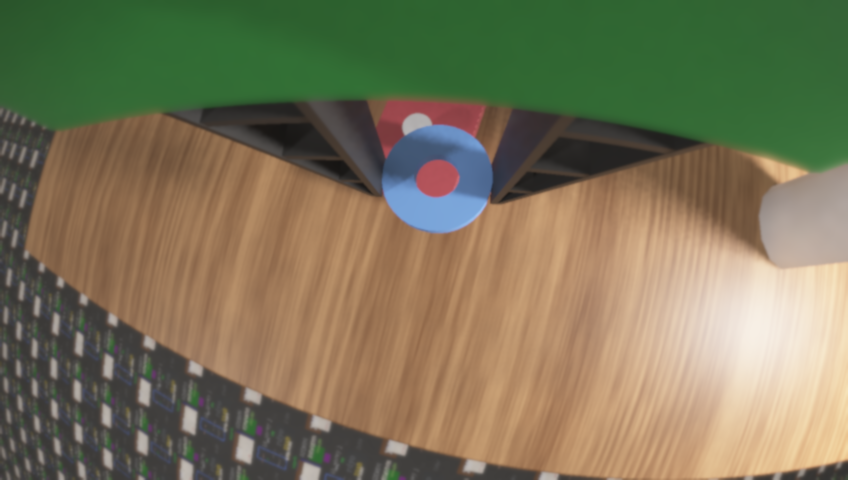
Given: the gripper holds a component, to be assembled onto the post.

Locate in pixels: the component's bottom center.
(437, 180)

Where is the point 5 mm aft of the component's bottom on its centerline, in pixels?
(436, 176)

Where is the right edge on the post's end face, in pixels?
(431, 124)

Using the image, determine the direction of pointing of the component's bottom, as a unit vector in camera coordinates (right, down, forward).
[0.11, 0.12, 0.99]

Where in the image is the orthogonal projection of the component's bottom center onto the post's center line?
(410, 92)

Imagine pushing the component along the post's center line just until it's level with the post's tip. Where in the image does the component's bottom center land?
(439, 201)

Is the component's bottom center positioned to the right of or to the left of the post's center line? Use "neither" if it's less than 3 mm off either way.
right

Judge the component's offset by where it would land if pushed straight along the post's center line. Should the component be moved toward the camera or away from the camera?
away from the camera

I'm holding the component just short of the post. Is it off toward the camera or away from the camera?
It's off toward the camera.

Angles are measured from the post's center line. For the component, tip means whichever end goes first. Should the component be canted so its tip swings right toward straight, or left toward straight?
Left

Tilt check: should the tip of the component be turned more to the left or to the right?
left
